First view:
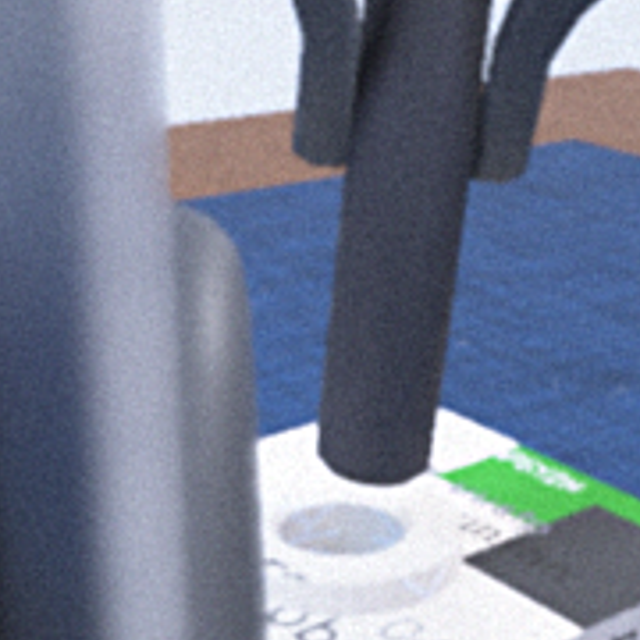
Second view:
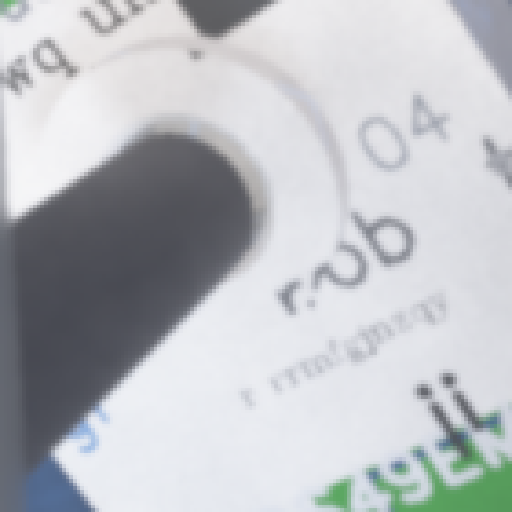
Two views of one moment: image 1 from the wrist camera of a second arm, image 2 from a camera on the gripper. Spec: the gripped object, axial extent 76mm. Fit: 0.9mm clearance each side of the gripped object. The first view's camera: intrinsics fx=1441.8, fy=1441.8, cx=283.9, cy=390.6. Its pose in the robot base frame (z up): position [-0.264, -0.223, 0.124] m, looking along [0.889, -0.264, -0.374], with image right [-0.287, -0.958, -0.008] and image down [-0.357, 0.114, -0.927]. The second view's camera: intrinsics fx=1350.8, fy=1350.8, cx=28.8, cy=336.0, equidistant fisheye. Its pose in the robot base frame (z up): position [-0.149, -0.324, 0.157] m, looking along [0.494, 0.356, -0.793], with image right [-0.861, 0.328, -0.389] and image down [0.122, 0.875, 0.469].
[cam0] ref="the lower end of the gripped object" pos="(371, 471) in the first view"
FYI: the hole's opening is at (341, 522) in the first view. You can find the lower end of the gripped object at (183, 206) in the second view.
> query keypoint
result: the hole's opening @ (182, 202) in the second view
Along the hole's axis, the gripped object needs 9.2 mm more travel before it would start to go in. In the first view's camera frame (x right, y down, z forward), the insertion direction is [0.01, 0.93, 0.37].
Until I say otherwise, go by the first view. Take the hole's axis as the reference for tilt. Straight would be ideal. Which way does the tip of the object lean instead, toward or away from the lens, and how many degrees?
Toward the lens, 4°
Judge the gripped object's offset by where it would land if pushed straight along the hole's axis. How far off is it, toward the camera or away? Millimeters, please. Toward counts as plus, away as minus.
+2.8 mm
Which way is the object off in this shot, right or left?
It's off to the right.
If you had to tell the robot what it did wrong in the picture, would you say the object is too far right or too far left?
I'd say it's too far right.
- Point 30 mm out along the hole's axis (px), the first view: (343, 318)
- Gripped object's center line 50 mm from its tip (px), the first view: (416, 95)
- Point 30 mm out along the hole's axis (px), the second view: (80, 336)
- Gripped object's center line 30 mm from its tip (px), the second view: (47, 315)
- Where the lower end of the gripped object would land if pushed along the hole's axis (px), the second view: (209, 171)
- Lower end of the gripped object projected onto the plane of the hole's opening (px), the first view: (370, 532)
